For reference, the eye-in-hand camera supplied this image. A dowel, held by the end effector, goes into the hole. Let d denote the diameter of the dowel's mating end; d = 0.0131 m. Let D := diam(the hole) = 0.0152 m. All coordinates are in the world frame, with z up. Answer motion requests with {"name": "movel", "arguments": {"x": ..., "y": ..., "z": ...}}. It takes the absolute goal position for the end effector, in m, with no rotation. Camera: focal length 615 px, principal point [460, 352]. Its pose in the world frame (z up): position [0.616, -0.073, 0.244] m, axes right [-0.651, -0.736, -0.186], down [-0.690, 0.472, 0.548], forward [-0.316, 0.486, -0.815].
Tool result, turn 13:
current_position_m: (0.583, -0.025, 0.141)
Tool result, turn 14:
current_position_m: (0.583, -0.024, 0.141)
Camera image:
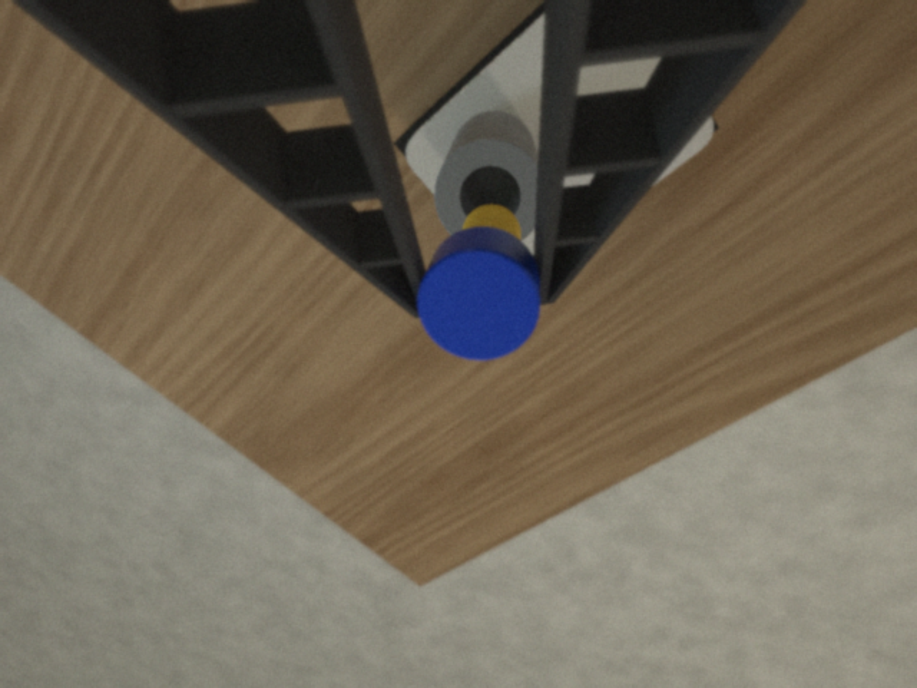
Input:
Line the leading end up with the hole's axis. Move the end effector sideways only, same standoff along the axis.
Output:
{"name": "movel", "arguments": {"x": 0.586, "y": -0.026, "z": 0.141}}
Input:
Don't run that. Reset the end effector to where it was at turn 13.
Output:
{"name": "movel", "arguments": {"x": 0.583, "y": -0.025, "z": 0.141}}
